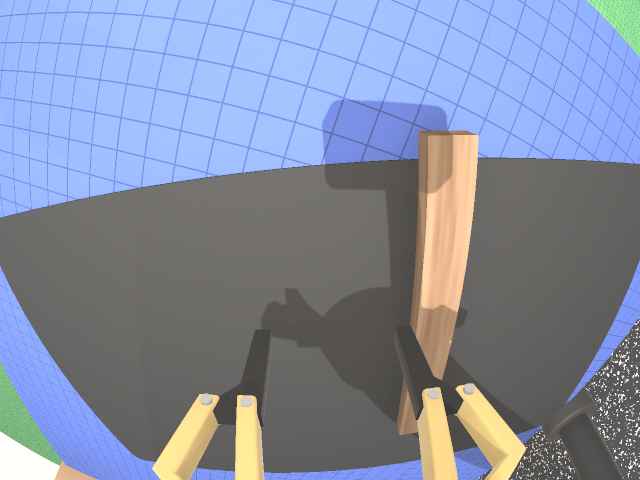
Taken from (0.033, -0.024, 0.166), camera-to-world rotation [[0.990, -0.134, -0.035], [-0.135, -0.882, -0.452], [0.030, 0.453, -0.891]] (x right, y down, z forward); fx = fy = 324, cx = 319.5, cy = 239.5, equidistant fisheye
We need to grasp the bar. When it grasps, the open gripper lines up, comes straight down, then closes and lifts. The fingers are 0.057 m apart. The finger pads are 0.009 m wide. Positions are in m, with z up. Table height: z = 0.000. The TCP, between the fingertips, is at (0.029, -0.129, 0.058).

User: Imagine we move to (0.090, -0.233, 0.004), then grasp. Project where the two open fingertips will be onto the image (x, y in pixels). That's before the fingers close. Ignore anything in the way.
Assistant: (386, 372) and (452, 365)

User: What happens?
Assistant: It's held firmly, and lifts cleanly.

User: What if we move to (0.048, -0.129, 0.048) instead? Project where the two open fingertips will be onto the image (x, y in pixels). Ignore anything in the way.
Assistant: (312, 317) and (426, 312)

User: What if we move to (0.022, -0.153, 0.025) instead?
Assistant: (275, 327) and (372, 325)

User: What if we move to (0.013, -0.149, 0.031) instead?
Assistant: (256, 330) and (357, 329)
